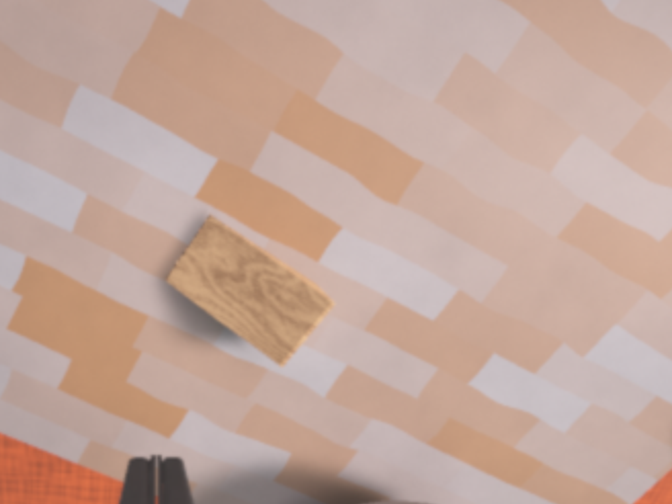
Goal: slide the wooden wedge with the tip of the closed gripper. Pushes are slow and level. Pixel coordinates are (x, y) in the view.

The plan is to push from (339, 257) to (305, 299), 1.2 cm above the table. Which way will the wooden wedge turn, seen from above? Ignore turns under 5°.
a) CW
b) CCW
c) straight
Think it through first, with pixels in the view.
In the view, it goes mostly down.
The center of mass is at (259, 296).
The push's line passes right of the center of mass.
Pushing down, right of the center of mass, turns it clockwise.
Answer: a
